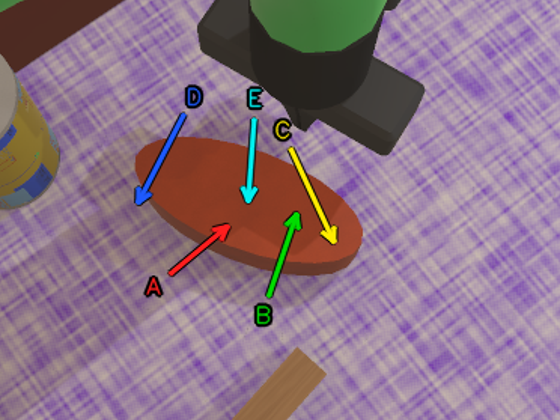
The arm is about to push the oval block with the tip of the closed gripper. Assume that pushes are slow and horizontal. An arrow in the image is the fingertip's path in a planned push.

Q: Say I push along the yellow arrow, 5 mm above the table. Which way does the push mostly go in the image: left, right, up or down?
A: down

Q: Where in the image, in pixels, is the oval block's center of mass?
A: (248, 207)

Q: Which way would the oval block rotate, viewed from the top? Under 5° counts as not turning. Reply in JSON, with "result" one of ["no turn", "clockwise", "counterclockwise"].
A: {"result": "clockwise"}
